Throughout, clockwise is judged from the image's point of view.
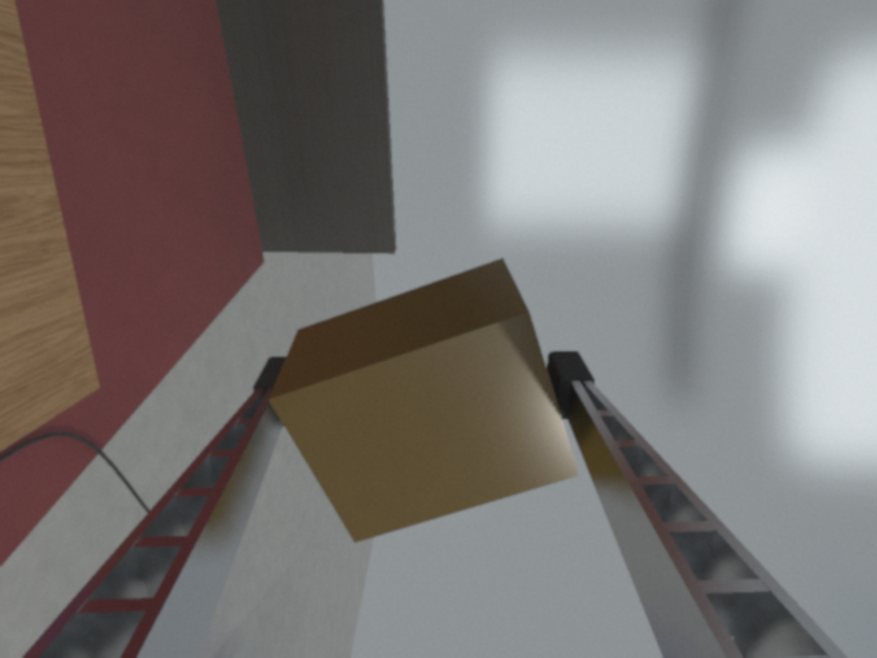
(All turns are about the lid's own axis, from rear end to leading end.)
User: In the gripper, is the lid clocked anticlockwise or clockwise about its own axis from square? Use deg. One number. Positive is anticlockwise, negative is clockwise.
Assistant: 19
